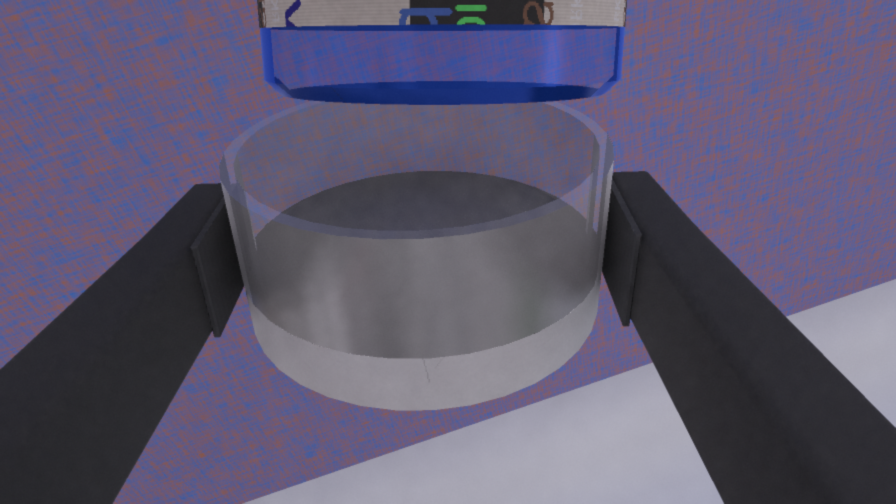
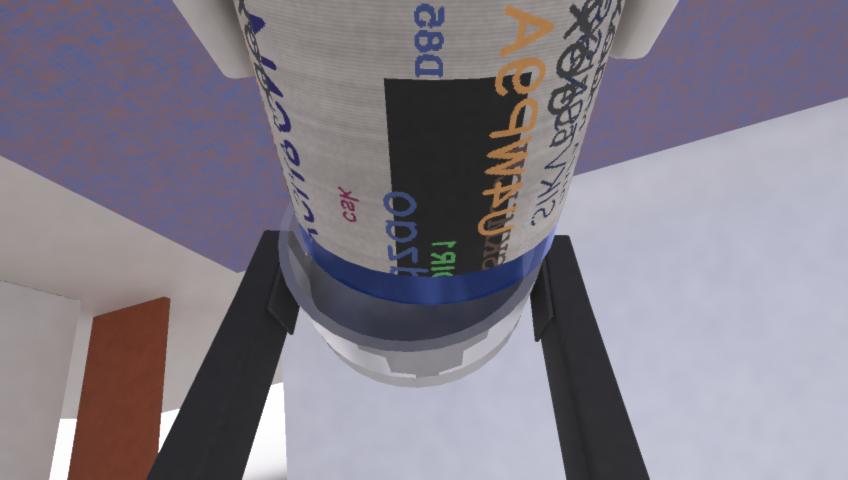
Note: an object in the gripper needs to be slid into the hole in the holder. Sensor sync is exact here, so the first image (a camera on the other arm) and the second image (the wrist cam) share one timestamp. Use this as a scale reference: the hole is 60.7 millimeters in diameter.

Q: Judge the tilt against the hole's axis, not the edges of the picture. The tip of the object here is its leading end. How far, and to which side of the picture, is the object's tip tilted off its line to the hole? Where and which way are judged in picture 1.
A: 2° to the left
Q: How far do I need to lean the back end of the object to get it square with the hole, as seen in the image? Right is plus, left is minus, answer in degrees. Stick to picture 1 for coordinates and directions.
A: -2°
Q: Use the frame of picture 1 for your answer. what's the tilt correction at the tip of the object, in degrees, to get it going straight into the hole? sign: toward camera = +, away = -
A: -14°
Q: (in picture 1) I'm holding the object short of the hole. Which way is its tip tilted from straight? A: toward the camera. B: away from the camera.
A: A
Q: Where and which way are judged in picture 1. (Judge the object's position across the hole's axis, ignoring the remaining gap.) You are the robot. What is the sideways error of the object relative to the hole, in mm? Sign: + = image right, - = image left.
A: +4.5 mm
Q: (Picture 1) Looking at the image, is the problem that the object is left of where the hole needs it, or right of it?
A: It's right of it.
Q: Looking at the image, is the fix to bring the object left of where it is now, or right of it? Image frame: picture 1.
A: The fix is to bring it left.
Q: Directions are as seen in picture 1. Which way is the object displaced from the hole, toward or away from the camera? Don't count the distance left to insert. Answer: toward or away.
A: toward
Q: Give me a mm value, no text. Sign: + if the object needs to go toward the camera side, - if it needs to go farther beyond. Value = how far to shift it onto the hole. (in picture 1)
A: -5.3
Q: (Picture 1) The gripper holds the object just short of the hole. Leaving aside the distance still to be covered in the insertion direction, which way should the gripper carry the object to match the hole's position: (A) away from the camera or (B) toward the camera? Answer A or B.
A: A
